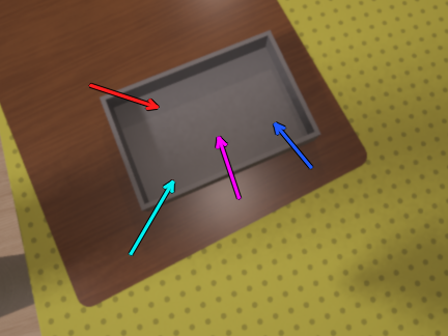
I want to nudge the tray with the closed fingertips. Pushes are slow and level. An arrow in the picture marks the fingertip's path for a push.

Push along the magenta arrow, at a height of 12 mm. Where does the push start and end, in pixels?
From [238, 197] to [218, 138]

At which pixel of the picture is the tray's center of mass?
[210, 121]

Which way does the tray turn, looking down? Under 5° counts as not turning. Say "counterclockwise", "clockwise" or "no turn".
no turn
